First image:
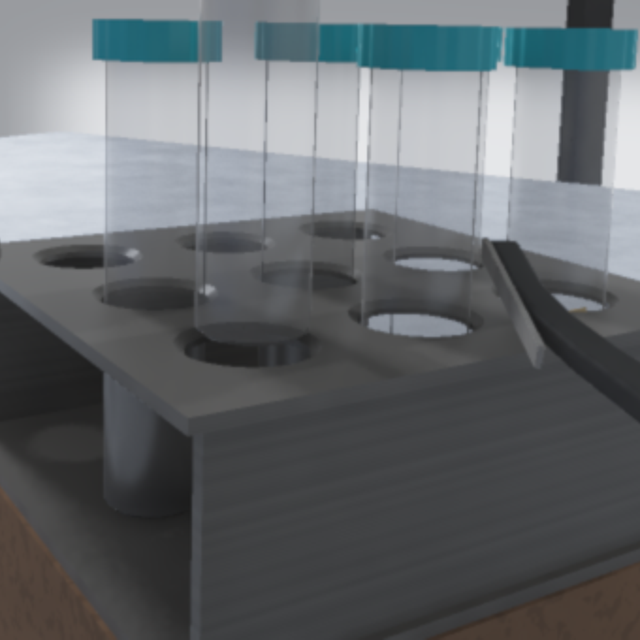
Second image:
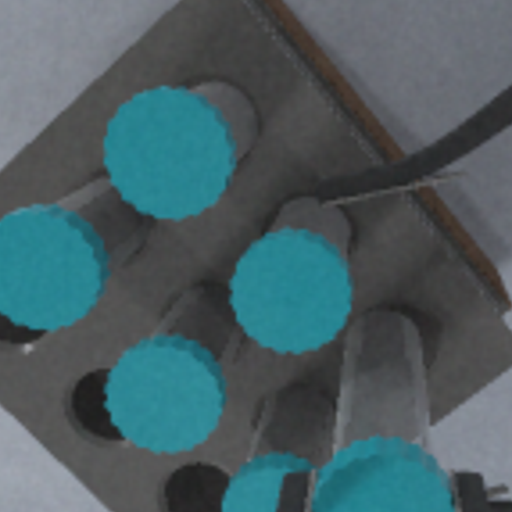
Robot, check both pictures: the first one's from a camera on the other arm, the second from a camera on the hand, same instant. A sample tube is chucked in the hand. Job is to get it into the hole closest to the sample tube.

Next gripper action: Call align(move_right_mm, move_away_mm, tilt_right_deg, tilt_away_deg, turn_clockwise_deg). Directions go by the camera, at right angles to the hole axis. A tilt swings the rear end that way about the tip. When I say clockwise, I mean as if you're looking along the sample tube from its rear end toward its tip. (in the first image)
align(-0.8, -4.3, 0, 0, 0)
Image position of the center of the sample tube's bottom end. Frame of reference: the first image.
(252, 330)
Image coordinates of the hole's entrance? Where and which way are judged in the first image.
(247, 343)
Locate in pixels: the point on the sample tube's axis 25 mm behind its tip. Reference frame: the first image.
(255, 189)
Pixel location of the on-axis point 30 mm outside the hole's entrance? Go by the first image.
(251, 169)
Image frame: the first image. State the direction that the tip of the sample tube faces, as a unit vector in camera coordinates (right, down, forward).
[-0.02, 0.99, 0.14]
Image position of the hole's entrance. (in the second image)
(399, 344)
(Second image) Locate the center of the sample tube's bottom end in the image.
(383, 344)
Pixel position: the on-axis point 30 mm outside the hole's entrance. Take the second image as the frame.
(400, 382)
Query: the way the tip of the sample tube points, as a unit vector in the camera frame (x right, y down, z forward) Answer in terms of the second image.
[0.00, -0.37, 0.93]
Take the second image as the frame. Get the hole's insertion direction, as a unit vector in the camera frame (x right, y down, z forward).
[0.00, -0.37, 0.93]
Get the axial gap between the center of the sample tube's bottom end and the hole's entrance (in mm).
1.0
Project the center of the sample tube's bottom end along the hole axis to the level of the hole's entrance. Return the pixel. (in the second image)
(383, 343)
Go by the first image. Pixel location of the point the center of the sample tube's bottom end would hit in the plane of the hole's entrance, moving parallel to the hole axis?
(252, 335)
